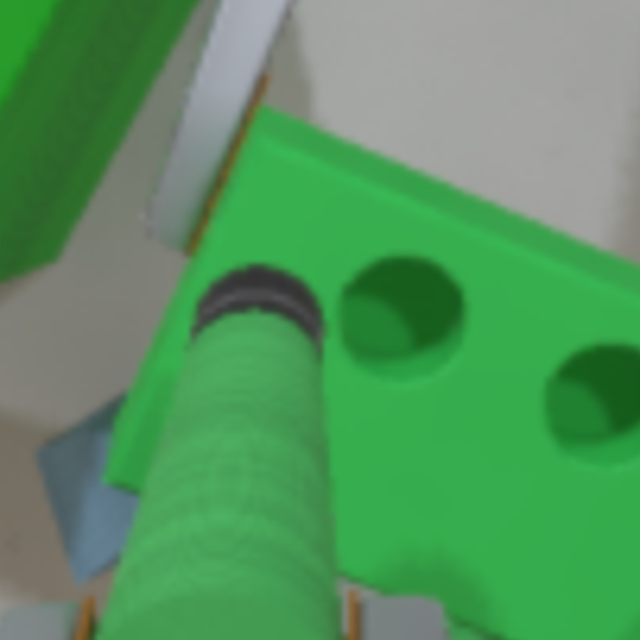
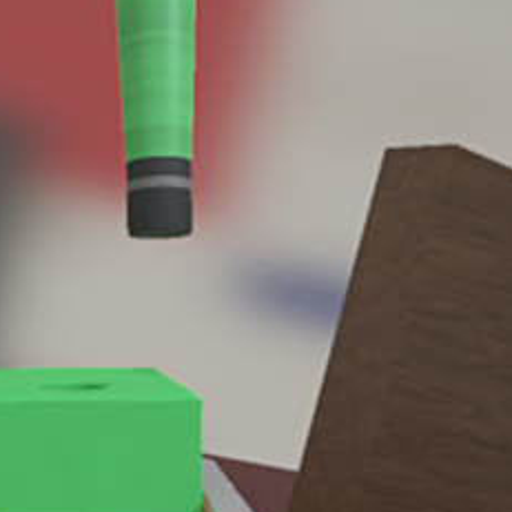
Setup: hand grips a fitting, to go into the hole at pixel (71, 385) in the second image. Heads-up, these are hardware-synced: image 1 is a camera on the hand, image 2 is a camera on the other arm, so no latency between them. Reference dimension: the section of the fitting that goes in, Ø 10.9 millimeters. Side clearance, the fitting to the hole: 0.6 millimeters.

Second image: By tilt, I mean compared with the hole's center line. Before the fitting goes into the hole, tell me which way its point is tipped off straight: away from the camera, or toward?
Toward
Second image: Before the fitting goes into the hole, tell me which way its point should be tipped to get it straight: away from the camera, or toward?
Away
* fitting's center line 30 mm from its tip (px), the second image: (156, 57)
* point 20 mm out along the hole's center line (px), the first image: (416, 378)
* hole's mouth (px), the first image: (403, 321)
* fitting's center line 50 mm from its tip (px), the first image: (227, 594)
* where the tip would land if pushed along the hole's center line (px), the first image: (259, 257)
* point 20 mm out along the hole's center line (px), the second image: (71, 265)
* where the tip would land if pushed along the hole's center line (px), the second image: (158, 384)
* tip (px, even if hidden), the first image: (259, 323)
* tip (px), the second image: (159, 235)
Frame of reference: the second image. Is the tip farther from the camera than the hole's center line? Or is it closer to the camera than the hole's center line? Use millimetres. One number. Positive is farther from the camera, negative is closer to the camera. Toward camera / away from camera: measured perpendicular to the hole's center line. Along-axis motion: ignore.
2
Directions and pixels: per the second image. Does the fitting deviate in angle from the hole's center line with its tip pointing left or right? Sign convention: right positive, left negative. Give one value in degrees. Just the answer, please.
1
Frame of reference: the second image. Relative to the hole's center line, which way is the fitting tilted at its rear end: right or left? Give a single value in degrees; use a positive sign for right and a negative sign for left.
-1
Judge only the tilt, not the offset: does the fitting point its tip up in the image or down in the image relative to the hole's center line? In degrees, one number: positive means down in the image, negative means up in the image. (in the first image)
-6
